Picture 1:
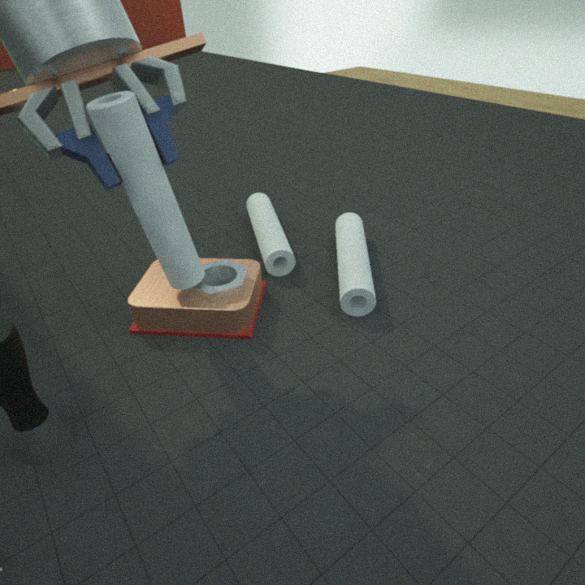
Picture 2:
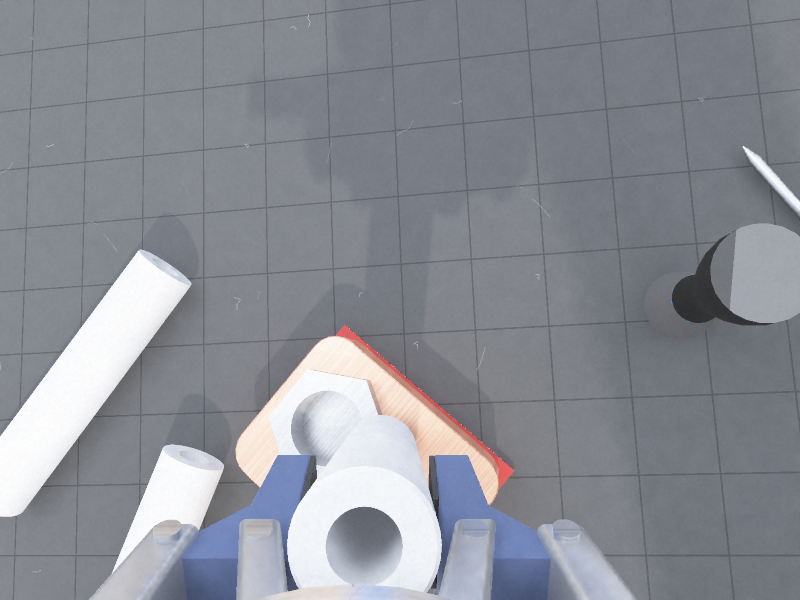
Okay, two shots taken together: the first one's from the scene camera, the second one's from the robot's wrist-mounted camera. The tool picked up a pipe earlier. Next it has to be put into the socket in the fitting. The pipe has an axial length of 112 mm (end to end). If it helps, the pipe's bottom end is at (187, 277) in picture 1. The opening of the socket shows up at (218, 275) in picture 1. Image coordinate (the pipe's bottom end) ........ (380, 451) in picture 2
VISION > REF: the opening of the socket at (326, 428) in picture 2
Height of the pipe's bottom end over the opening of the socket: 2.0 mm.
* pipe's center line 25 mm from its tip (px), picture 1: (173, 246)
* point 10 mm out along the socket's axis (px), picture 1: (216, 262)
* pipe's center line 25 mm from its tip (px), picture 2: (378, 462)
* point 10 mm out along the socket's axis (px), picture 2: (318, 430)
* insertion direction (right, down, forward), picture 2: [0.16, 0.12, 0.98]
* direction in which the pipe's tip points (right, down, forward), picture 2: [0.00, 0.11, 0.99]
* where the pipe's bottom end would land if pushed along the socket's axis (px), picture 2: (381, 450)
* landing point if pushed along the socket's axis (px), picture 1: (187, 280)
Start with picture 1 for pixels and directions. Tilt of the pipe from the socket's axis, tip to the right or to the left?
right
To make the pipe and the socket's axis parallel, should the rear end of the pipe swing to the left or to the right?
right
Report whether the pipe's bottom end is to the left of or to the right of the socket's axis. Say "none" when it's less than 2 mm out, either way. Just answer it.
left
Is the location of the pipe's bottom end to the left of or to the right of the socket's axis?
left
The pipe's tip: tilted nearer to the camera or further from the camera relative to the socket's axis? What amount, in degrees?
2 degrees further
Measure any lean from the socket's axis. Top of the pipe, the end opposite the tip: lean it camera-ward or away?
Away
